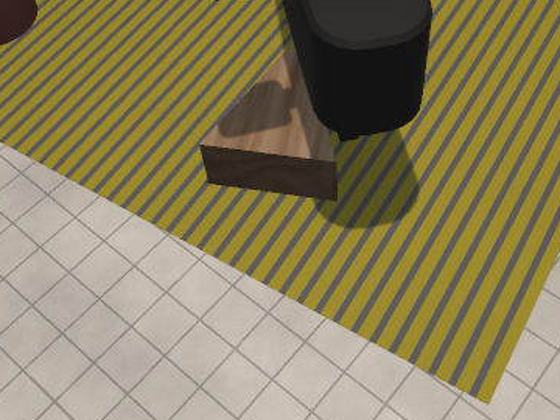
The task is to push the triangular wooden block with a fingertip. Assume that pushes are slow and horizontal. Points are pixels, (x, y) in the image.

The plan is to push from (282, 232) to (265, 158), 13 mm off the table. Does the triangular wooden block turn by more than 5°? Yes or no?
Yes
